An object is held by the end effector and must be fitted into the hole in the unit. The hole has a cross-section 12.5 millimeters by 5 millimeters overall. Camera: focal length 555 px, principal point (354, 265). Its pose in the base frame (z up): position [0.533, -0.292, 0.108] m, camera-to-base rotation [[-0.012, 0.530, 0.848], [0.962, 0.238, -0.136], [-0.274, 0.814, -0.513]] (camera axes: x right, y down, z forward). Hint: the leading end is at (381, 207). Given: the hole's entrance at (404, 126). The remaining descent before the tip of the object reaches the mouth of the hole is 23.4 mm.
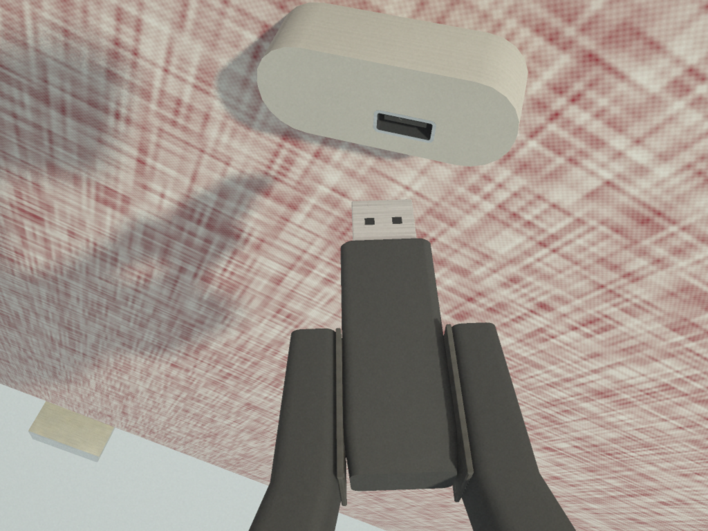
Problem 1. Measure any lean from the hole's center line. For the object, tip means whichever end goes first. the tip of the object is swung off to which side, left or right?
left
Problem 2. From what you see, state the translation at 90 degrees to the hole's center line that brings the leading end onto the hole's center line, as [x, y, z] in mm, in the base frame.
[0.0, -0.8, 0.0]
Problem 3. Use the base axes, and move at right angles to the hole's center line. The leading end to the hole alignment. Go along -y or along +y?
-y
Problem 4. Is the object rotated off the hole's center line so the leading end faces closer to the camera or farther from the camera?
Farther
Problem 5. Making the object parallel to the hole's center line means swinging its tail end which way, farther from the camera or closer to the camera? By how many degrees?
Farther, 8 degrees
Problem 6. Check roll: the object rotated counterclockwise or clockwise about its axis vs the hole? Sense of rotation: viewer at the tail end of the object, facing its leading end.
Counterclockwise
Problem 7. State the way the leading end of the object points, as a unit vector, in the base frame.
[0.08, -0.30, -0.95]
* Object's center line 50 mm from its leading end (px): (400, 456)
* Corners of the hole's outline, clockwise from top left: (377, 112), (433, 123), (430, 140), (376, 129)
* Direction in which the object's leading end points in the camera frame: [-0.03, -0.80, 0.60]
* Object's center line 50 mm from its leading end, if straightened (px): (301, 451)
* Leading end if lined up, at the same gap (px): (377, 206)
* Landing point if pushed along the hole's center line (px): (407, 127)
